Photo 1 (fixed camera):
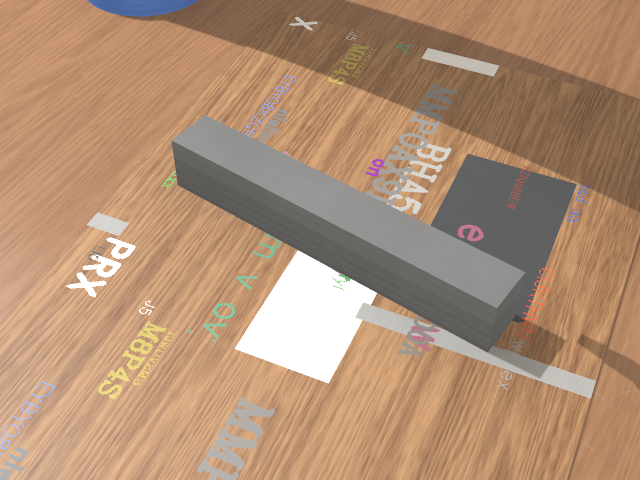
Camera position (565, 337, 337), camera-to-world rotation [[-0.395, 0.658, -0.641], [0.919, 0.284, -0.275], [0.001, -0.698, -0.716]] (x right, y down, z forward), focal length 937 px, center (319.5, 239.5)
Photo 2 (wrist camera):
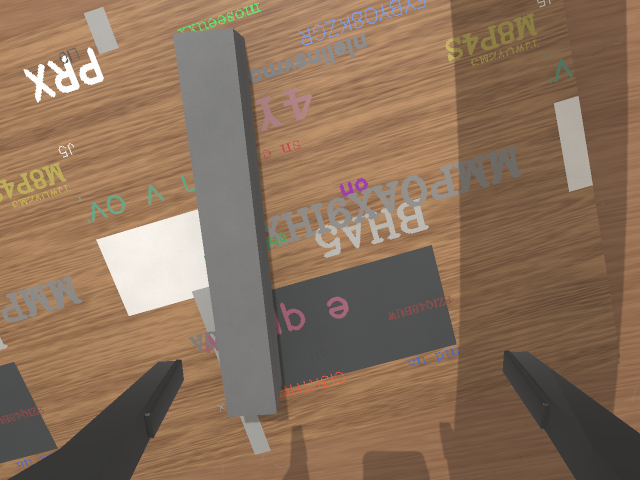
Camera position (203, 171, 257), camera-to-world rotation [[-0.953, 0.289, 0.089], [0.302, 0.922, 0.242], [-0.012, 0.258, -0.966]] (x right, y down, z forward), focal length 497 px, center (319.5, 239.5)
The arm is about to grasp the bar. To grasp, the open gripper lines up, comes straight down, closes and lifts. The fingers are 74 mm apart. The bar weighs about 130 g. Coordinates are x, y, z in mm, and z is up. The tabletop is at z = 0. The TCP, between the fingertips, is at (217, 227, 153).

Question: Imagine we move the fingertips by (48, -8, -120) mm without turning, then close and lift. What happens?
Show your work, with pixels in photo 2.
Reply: Open fingertips: (153, 252) and (310, 247)
Their height above the table: 33 mm
Way in: clear.
Between the pads: nothing. They close 3 mm short of it.
Answer: The fingers miss it, and close on air.

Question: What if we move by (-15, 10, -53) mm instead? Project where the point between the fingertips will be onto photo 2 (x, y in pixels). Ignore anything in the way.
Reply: (388, 298)

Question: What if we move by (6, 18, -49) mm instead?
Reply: (337, 343)
